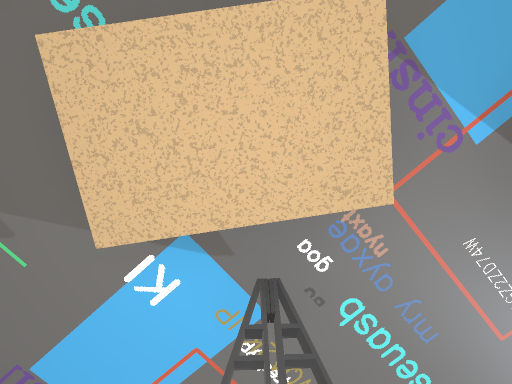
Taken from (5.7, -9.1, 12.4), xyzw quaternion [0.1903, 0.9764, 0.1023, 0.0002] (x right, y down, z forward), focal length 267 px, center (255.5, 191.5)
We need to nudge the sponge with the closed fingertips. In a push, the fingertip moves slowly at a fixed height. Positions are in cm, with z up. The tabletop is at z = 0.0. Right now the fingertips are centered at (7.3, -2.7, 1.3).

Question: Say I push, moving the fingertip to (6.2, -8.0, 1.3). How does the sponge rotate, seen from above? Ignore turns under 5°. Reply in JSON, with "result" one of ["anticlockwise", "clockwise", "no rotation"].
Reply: {"result": "no rotation"}

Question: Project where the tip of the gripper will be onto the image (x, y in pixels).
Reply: (244, 167)

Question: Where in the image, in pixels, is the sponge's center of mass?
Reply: (232, 128)
